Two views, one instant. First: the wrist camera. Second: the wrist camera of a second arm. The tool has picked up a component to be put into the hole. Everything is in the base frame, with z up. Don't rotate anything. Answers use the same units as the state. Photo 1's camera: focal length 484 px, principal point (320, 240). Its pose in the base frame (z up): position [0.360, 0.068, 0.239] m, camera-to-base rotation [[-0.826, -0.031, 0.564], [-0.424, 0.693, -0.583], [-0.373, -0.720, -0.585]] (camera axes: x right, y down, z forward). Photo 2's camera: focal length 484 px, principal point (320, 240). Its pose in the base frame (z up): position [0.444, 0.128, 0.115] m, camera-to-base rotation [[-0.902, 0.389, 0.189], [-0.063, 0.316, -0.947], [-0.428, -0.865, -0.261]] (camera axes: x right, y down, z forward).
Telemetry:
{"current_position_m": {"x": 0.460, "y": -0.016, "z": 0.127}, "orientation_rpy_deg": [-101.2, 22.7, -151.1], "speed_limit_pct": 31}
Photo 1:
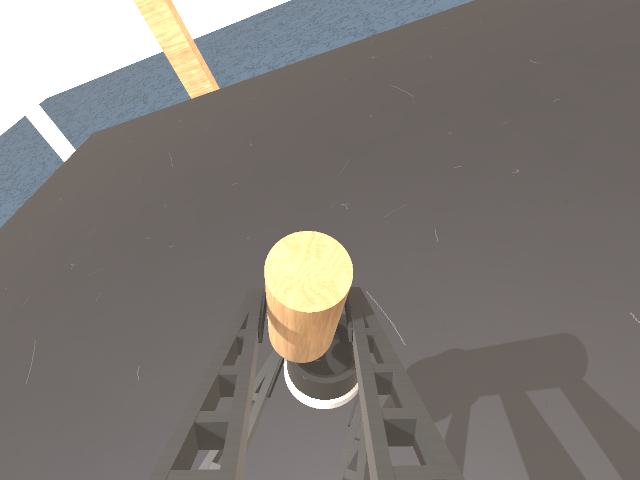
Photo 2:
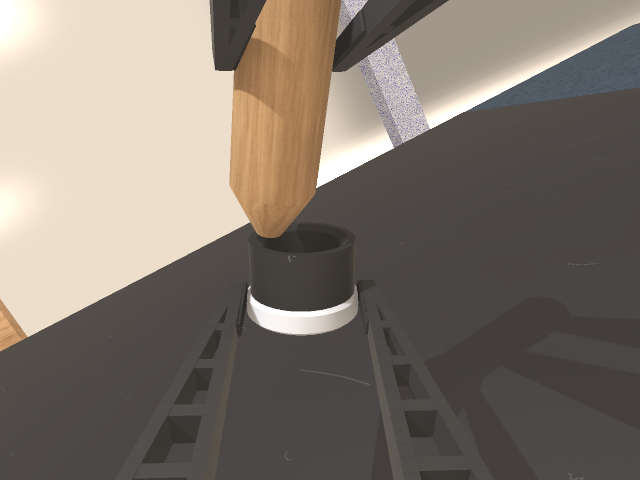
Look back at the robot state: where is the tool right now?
{"x": 0.460, "y": -0.016, "z": 0.127}

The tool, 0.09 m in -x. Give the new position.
{"x": 0.370, "y": -0.016, "z": 0.127}

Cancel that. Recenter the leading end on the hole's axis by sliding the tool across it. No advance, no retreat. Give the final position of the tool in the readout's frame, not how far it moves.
{"x": 0.451, "y": -0.021, "z": 0.123}
